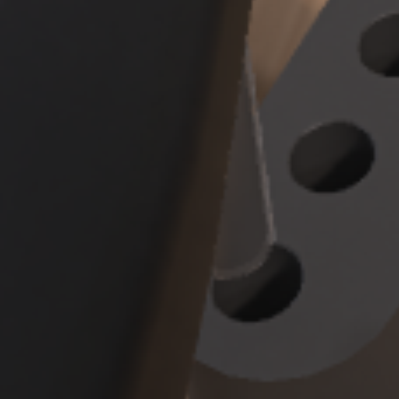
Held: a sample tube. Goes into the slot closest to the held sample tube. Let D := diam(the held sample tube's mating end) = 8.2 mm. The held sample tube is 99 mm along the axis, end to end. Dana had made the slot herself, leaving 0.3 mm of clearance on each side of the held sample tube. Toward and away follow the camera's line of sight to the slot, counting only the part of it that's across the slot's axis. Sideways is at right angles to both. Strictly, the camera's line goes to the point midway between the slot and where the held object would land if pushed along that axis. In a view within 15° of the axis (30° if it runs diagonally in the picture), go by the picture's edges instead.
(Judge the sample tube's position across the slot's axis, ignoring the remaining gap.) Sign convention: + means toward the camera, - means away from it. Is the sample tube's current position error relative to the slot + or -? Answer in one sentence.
The error is +.
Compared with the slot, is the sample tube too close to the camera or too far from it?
Too close
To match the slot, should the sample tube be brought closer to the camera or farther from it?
Farther
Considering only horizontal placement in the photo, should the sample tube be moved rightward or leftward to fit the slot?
It should be moved rightward.
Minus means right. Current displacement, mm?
2 mm
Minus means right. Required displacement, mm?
-2 mm
